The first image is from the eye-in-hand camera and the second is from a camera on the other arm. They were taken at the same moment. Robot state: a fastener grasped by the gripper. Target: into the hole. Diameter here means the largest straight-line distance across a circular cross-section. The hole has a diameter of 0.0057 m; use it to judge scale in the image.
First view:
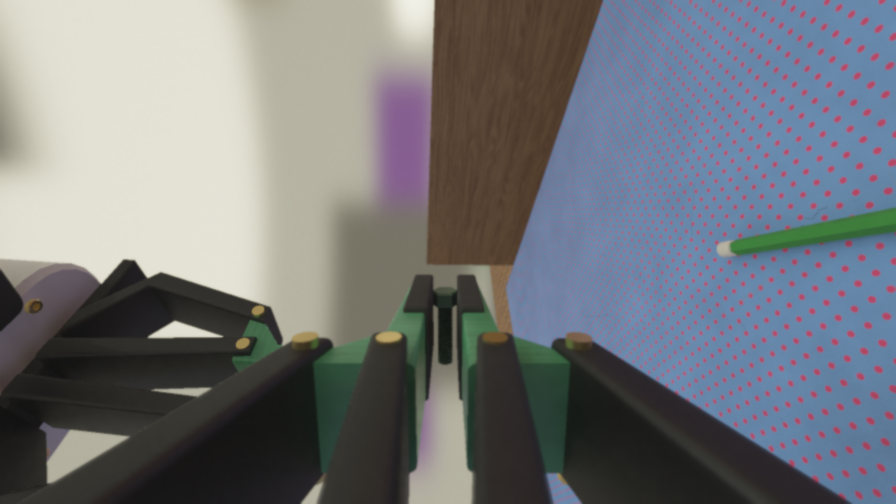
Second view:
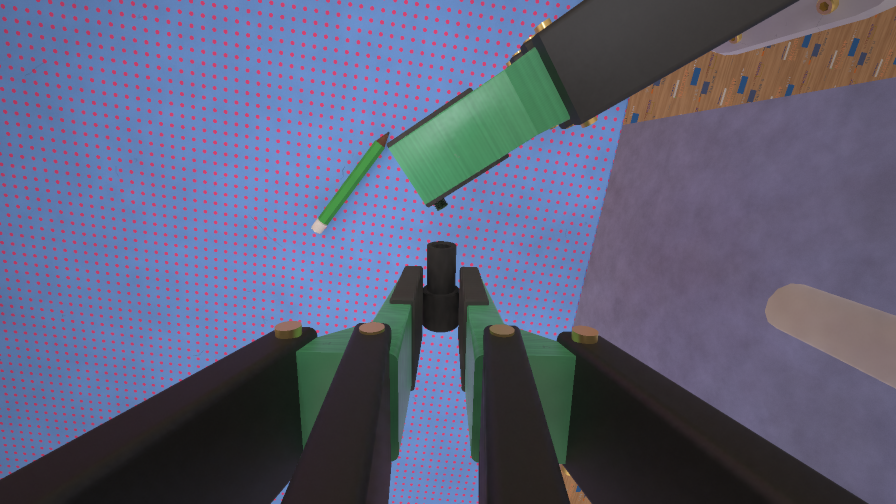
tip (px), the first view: x=445, y=361
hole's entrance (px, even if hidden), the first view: x=385, y=373
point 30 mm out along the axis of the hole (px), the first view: x=372, y=322
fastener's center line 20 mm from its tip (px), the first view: x=445, y=303
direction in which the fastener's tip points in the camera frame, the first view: [0.00, 0.98, 0.20]
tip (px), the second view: x=442, y=207
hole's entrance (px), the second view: x=441, y=245
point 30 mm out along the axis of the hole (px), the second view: x=443, y=147
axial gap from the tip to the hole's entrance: 8.1 mm
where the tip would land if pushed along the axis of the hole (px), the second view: x=442, y=229
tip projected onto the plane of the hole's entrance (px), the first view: x=445, y=373
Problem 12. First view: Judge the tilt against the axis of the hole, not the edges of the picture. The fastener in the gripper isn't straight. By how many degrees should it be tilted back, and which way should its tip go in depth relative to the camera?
32°, tip away from the camera
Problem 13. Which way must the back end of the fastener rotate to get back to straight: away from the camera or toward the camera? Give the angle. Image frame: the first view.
Toward the camera, 32°
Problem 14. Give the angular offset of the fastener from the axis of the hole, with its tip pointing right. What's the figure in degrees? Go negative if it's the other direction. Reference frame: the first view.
-5
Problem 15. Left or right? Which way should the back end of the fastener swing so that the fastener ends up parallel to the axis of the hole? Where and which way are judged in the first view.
left
